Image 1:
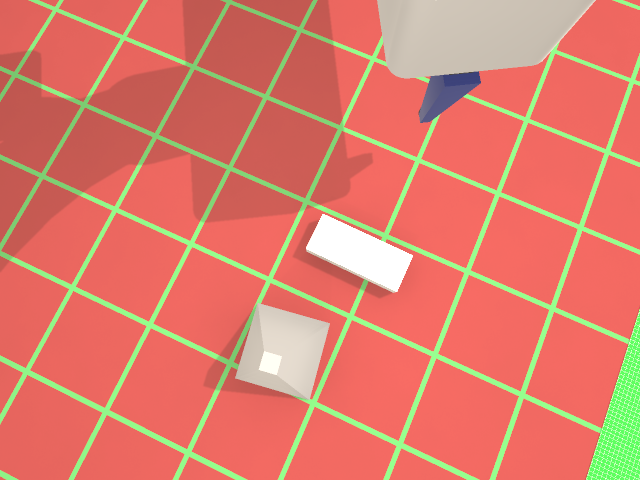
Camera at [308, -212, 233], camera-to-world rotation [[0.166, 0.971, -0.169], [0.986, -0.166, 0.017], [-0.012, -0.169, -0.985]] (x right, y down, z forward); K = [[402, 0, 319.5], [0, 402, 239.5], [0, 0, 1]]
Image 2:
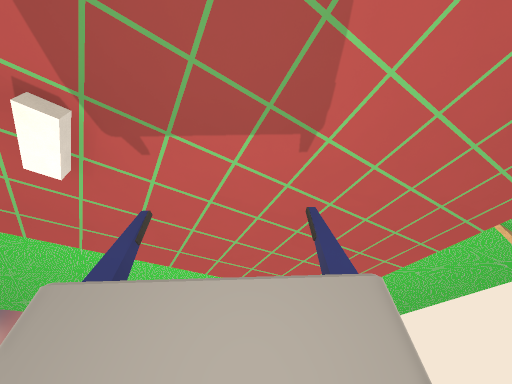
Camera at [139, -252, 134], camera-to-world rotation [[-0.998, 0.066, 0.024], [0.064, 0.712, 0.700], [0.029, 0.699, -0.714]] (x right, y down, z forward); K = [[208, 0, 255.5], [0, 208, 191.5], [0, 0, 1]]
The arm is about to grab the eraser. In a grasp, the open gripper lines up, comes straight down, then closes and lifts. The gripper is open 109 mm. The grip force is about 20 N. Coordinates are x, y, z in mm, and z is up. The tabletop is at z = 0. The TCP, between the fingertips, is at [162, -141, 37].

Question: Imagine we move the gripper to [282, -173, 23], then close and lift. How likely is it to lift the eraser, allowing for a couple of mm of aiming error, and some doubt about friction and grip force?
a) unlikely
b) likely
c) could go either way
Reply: a

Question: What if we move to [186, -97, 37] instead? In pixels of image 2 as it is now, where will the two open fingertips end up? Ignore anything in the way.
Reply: [145, 247] and [272, 244]

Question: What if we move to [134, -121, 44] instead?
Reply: [197, 234] and [342, 231]

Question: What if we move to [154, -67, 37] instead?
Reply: [192, 261] and [306, 258]

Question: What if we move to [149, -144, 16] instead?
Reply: [176, 187] and [318, 184]

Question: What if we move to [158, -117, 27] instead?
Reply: [172, 221] and [305, 218]

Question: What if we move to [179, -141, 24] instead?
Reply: [134, 200] and [280, 197]

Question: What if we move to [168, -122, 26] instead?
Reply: [159, 217] and [293, 214]

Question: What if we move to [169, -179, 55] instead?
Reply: [95, 193] and [307, 188]
